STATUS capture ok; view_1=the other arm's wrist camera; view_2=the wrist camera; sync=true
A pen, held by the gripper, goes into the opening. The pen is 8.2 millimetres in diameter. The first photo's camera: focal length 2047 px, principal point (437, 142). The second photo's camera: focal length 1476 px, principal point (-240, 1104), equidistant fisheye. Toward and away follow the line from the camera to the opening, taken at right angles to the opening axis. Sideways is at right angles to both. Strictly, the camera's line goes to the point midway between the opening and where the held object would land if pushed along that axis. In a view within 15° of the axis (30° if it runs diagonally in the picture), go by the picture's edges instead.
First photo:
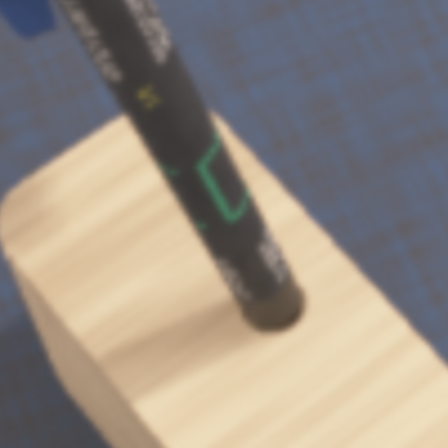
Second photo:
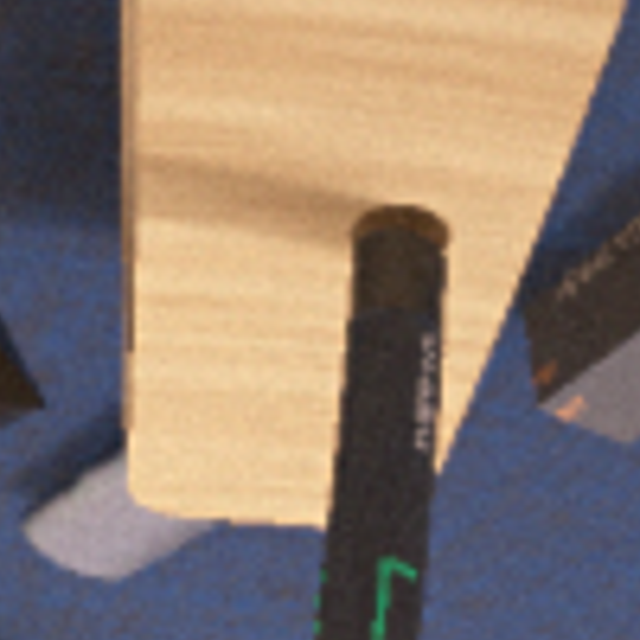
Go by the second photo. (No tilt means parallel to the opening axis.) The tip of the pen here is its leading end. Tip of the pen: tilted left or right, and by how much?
Right by 8°
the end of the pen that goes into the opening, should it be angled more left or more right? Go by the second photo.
left
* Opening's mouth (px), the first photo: (273, 304)
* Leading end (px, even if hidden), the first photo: (272, 300)
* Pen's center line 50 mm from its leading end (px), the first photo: (176, 128)
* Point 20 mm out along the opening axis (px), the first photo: (256, 227)
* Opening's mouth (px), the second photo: (400, 236)
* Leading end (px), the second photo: (400, 249)
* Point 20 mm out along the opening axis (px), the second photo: (424, 429)
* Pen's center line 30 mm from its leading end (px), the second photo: (376, 550)
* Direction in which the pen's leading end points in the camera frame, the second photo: [0.22, -0.97, 0.03]
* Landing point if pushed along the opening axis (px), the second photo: (398, 237)
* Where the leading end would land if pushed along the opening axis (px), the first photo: (273, 305)
